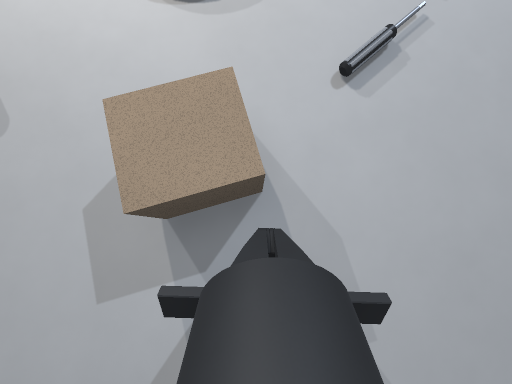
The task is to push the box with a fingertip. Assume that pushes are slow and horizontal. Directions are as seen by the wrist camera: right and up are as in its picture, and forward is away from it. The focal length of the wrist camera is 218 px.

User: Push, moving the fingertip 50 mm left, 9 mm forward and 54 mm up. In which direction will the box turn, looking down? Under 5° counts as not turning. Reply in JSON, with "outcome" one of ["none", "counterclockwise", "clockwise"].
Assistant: {"outcome": "none"}

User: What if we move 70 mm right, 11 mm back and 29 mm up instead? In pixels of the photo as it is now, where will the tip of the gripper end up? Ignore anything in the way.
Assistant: (375, 193)

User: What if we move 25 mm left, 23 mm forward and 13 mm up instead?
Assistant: (236, 212)

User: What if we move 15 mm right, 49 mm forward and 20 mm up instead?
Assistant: (282, 202)
